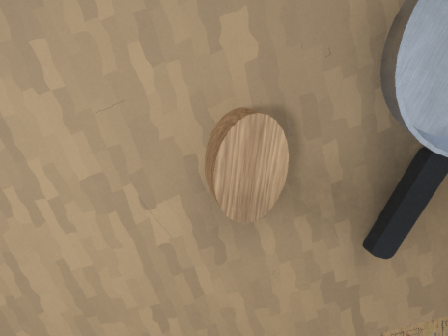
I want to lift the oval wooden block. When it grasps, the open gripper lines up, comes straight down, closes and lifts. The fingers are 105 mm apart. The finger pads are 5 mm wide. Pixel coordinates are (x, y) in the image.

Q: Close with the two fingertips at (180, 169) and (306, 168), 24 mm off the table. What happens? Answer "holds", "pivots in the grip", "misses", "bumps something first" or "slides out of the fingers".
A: holds
